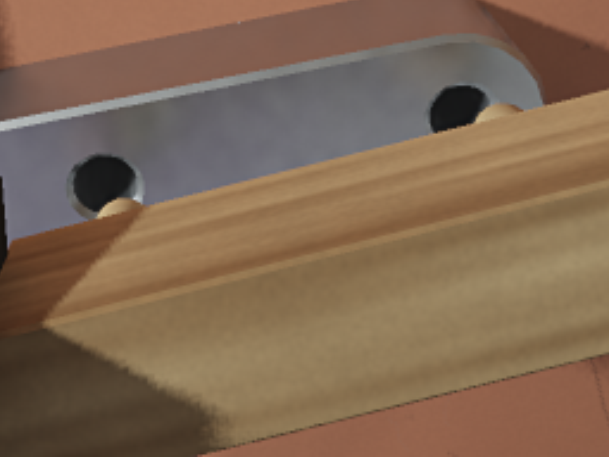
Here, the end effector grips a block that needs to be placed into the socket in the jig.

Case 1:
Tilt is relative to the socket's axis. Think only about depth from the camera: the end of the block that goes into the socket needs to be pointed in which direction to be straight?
Toward the camera

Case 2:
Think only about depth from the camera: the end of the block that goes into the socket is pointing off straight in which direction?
Away from the camera

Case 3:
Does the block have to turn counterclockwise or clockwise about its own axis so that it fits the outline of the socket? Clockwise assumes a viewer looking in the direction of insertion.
clockwise

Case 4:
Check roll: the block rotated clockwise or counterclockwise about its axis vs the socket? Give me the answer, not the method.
counterclockwise

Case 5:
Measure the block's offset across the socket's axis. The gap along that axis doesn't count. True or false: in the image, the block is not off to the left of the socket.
True

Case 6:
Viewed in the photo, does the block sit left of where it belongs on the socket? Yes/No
No

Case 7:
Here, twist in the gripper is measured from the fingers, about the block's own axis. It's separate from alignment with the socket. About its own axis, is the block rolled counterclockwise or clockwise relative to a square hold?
counterclockwise
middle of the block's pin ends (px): [312, 178]
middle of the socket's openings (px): [283, 153]
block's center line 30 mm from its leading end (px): [350, 303]
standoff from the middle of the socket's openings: 7.0 mm
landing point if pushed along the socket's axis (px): [304, 147]
